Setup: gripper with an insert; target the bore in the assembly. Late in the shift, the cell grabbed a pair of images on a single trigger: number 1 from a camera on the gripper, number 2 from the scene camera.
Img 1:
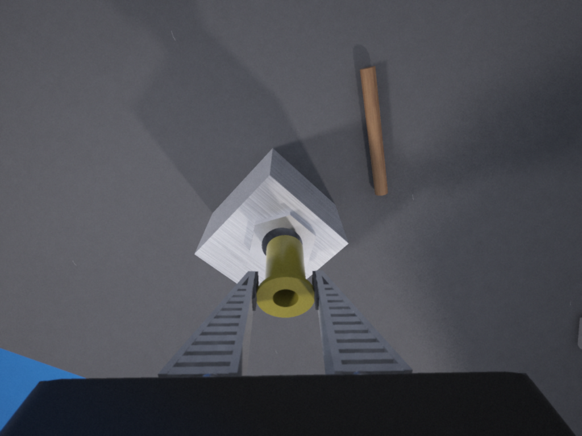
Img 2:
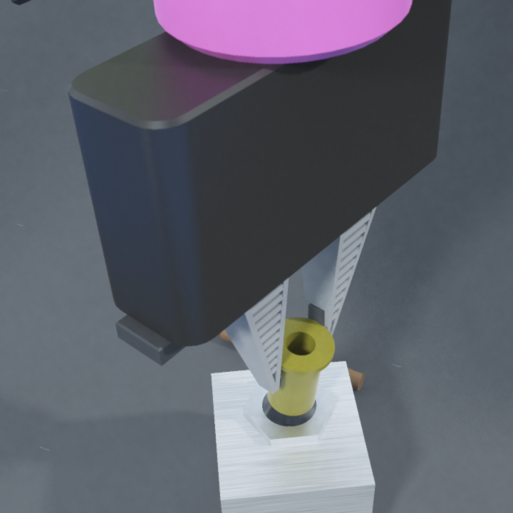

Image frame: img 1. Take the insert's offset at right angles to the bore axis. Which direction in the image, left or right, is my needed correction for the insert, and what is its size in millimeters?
Left, 1.3 mm
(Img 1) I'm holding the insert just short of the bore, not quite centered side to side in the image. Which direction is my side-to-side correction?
Leftward.
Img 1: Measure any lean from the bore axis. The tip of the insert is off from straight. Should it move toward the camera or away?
away
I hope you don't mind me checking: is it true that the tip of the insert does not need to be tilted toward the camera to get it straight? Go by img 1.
Yes
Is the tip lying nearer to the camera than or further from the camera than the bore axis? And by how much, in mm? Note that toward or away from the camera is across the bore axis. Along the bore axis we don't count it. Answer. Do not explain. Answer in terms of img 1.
0.1 mm nearer
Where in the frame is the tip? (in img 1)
(284, 249)
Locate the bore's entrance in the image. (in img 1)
(282, 245)
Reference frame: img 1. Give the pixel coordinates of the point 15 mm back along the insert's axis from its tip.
(285, 273)
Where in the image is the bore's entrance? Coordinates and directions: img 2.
(289, 404)
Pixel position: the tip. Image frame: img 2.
(291, 395)
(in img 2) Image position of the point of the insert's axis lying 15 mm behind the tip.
(295, 369)
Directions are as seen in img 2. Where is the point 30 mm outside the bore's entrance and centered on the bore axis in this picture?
(289, 345)
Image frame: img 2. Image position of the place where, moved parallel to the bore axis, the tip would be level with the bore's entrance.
(291, 402)
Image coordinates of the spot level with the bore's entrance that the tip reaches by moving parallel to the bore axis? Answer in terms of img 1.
(284, 245)
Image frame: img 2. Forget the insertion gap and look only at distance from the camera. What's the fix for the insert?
Move it toward the camera.
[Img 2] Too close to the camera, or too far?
Too far.
